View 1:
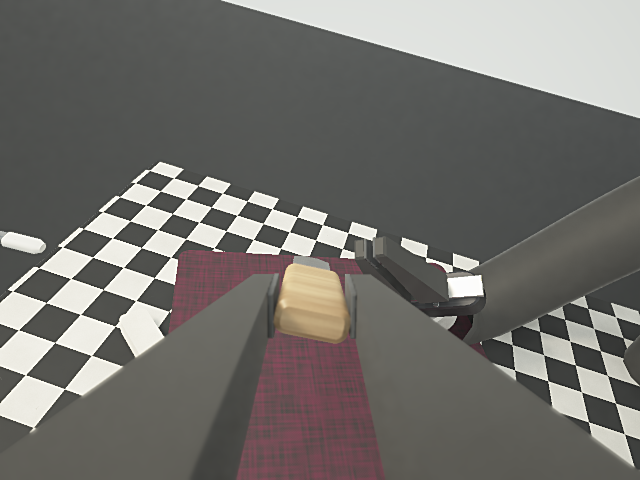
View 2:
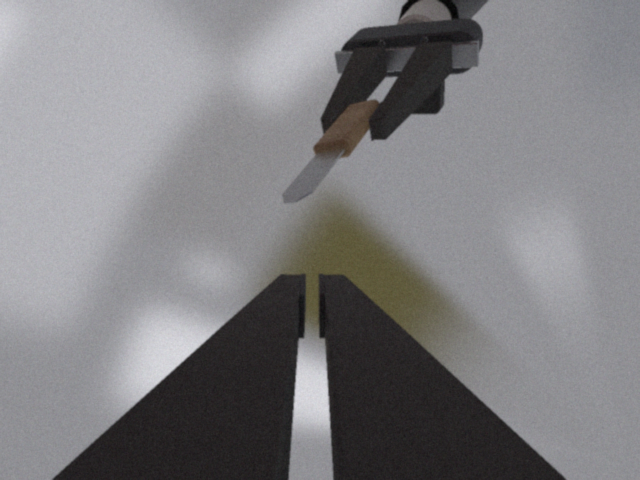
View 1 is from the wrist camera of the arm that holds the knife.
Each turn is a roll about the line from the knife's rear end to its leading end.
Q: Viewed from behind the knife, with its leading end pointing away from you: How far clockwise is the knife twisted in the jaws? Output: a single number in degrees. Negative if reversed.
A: 12

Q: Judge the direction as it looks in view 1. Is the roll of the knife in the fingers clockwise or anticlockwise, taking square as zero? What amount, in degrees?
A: clockwise, 12°

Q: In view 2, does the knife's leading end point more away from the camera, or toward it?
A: toward

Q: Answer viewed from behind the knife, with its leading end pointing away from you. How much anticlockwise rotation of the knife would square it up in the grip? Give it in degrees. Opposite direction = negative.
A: 12
